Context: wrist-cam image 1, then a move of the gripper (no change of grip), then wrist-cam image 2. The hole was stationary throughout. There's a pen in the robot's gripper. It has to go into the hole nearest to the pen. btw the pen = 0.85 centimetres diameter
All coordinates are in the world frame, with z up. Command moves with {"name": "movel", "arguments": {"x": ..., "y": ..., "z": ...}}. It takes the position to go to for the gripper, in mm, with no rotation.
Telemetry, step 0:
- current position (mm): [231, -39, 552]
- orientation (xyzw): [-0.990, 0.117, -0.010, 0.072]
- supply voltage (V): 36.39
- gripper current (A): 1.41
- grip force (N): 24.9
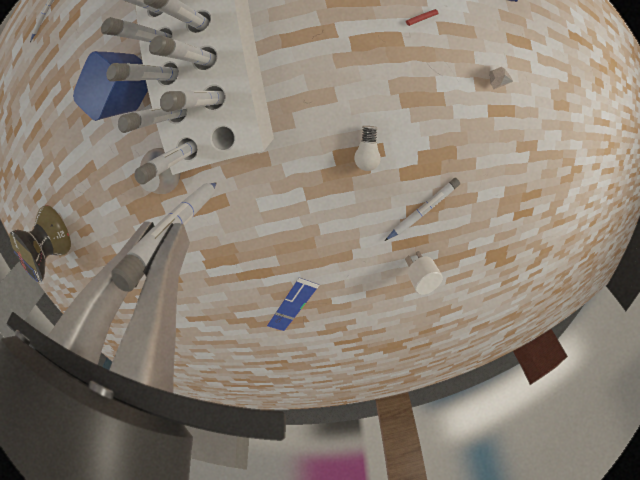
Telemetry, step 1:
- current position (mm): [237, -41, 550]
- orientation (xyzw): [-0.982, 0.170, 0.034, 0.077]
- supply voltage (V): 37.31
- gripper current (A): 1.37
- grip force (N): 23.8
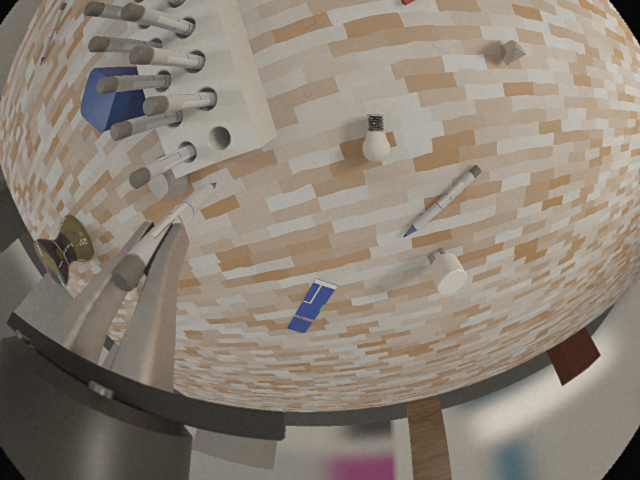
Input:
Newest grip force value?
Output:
23.8 N

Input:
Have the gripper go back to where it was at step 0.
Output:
{"name": "movel", "arguments": {"x": 231, "y": -39, "z": 552}}
